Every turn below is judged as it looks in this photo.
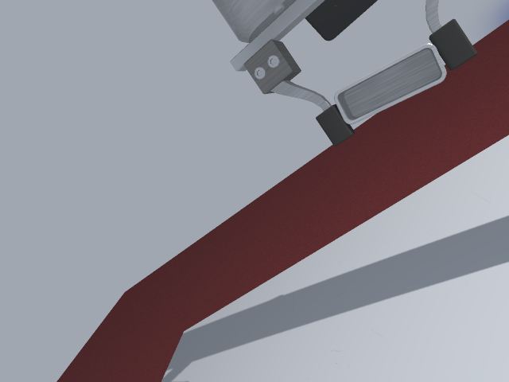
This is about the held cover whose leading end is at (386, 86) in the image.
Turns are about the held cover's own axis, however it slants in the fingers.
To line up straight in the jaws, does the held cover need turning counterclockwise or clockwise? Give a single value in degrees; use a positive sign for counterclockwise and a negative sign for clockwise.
8

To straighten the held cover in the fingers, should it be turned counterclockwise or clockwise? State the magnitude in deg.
counterclockwise, 8°
